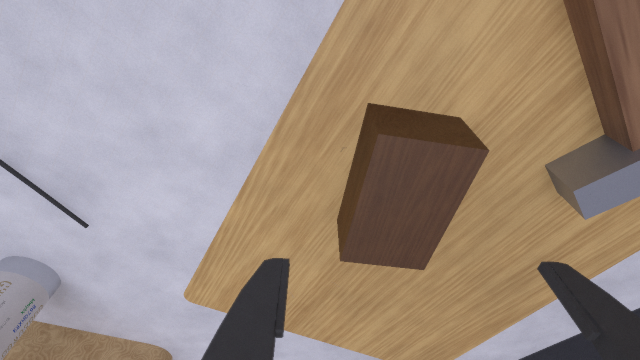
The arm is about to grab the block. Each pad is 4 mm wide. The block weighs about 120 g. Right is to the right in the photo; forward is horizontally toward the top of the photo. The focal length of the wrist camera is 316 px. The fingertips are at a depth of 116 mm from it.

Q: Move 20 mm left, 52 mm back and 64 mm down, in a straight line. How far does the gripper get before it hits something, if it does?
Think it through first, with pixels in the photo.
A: Path of the gripper's tip: [415, 263] to [343, 236]
Height above the table: 96 mm to 32 mm
After 76 mm, a finger hits the block at [424, 237].
Answer: About 76 mm
